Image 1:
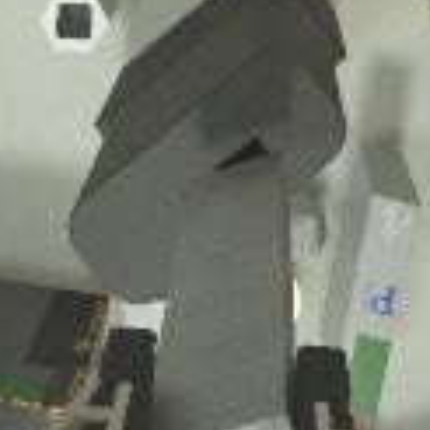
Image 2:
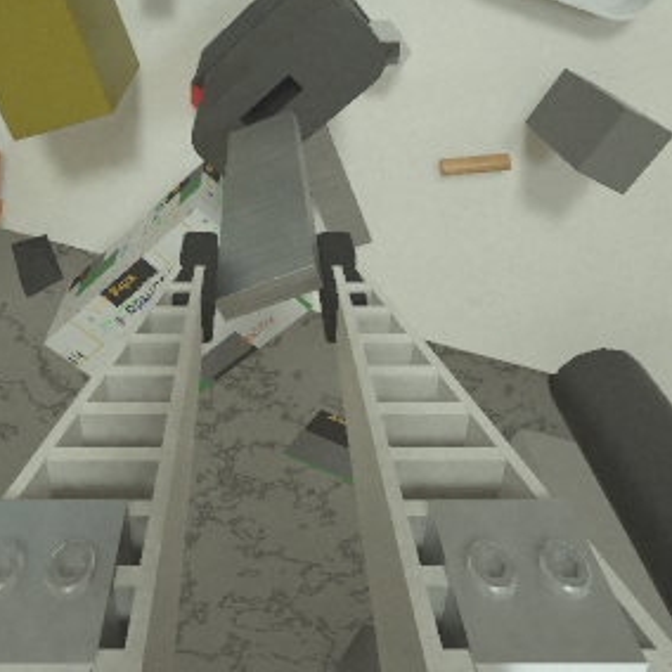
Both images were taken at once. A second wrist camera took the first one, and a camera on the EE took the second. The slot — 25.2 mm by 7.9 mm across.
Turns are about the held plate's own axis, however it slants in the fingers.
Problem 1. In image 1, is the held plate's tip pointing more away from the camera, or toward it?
Away
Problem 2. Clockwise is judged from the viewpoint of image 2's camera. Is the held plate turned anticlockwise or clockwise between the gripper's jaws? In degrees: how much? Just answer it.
Anticlockwise, 24°
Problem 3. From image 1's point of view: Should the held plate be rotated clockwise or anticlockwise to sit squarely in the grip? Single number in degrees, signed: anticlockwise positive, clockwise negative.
-24
